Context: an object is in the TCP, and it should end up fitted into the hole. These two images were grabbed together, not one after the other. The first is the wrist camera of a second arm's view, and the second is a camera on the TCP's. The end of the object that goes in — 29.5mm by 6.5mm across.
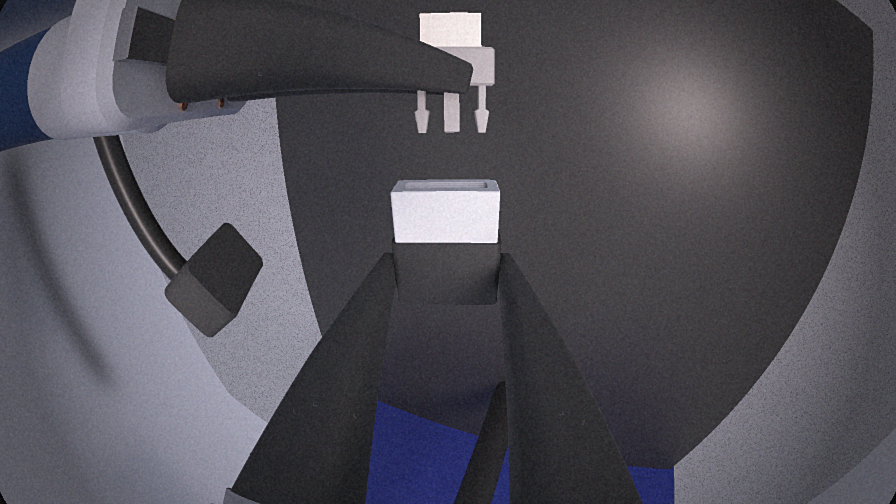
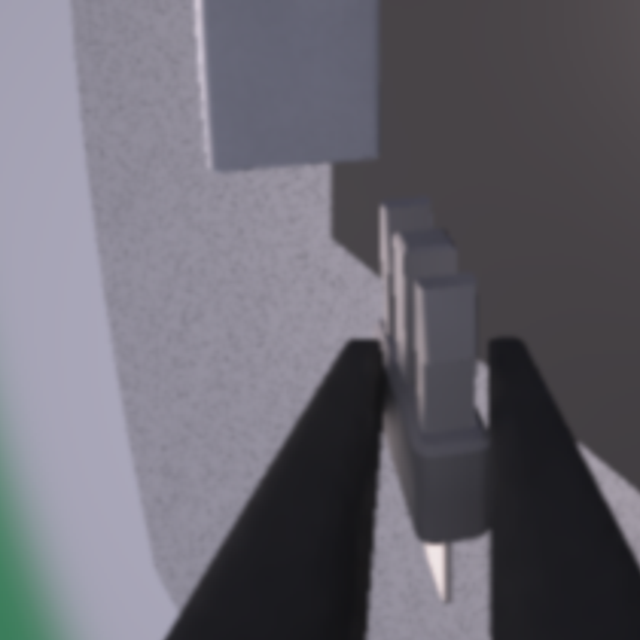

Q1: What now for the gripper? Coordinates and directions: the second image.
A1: Shift the object 16.5 mm left and 4.8 mm toward the camera. Then guide it straight in.

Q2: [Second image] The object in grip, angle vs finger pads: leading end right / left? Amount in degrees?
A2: Right, 1 degree

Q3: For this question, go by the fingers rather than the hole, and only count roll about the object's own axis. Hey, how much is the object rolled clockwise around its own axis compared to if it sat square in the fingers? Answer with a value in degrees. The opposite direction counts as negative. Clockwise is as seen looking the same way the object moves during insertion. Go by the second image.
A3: 15

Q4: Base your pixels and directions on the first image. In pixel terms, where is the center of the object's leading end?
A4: (451, 131)

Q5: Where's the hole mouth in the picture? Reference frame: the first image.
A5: (445, 185)

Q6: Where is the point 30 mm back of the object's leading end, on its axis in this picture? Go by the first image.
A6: (450, 58)

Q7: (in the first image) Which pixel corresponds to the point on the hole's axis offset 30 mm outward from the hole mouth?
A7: (444, 103)

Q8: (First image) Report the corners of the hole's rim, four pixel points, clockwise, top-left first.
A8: (406, 182), (486, 182), (488, 188), (402, 188)

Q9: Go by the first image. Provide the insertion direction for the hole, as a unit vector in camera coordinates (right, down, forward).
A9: [0.02, 0.88, 0.48]

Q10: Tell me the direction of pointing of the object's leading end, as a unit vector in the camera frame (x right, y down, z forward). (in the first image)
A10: [0.01, 0.89, 0.46]

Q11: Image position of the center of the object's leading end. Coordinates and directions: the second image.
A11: (424, 238)

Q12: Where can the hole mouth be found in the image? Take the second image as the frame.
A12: (276, 109)

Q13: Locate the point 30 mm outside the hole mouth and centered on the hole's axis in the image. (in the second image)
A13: (290, 351)

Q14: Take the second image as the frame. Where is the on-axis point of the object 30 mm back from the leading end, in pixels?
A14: (427, 441)

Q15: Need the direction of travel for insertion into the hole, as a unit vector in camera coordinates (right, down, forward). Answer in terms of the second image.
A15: [0.02, -0.87, -0.50]

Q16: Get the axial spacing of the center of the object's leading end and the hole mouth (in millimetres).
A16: 17.8 mm

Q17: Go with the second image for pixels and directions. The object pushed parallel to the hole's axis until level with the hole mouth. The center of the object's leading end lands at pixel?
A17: (425, 94)

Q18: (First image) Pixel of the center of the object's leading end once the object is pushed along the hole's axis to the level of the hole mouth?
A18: (452, 173)

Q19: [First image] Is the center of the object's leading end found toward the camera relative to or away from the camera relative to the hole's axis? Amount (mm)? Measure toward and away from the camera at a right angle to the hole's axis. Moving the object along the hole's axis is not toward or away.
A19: Away, 17.0 mm
